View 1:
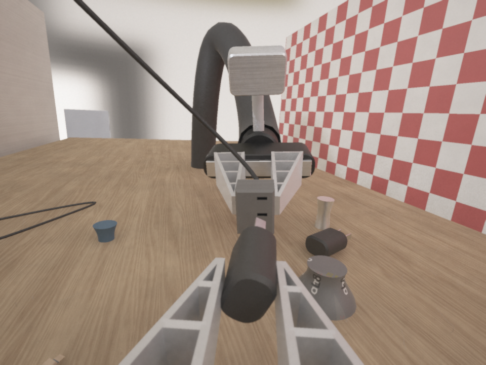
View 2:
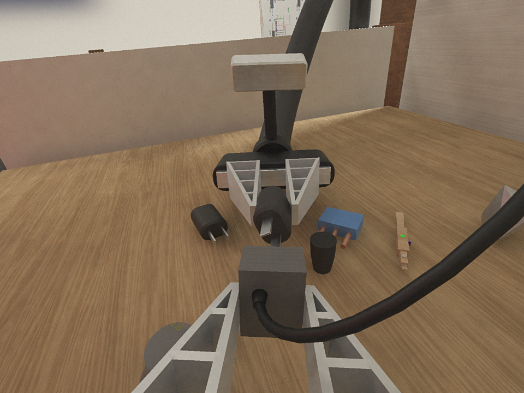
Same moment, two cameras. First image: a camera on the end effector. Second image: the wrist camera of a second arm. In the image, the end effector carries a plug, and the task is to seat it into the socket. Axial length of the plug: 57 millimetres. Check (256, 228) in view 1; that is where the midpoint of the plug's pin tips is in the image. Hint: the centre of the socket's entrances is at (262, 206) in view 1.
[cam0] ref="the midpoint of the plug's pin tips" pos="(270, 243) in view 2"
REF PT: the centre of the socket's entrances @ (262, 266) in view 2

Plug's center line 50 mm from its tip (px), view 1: (248, 288)
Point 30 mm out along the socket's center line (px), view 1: (261, 230)
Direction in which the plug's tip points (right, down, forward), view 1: [0.11, -0.37, 0.92]
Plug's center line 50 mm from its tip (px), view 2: (274, 206)
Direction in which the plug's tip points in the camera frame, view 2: [-0.09, 0.39, -0.92]
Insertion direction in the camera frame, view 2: [-0.05, 0.38, -0.92]
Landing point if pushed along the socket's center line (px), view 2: (269, 270)
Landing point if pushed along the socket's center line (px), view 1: (257, 209)

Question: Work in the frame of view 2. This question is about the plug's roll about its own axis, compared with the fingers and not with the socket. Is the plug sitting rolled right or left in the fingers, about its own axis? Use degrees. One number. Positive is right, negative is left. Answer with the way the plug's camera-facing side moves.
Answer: -23

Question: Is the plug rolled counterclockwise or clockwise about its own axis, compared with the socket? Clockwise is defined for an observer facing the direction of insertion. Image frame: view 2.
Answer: Clockwise

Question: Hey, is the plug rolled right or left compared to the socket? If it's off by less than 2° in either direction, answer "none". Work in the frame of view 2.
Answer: Left

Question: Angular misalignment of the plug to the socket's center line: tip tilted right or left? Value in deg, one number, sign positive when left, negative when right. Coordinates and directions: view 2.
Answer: 2

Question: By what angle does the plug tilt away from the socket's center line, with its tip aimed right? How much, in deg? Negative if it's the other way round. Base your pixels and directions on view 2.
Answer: -2

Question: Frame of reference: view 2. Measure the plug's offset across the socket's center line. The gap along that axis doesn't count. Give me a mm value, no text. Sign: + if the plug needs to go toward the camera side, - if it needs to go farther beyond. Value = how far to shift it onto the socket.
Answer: 1.9

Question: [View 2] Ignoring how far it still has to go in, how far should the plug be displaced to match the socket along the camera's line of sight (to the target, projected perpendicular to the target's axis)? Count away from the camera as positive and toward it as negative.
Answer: -1.9 mm

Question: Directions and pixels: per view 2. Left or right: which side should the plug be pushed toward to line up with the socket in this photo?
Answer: left

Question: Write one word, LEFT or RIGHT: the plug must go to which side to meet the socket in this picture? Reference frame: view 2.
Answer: LEFT

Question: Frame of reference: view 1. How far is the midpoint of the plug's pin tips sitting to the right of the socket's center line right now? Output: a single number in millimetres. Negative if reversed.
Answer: -3.5

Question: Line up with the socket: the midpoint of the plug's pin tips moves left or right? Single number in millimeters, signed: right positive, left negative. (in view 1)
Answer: 3.5
